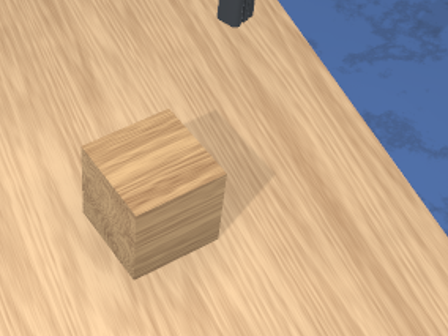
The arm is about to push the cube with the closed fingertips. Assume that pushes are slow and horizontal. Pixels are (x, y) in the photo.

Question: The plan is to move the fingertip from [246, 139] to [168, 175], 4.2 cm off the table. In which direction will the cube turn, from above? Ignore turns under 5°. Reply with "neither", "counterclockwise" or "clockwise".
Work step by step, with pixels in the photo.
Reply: In the photo, it goes mostly left.
The center of mass is at [151, 194]. Projected to the push's height, it's at [152, 182].
The push's line passes through the center of mass.
Pushing left, through the center of mass, slides it with almost no turn.
Answer: neither
